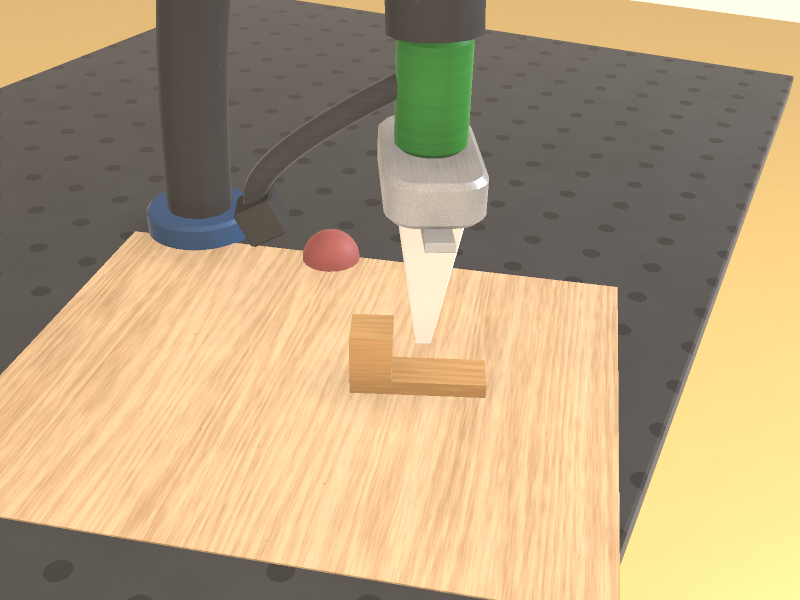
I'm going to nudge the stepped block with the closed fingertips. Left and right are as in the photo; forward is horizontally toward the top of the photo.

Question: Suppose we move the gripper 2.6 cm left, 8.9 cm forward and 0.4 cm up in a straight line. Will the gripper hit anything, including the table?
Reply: No.
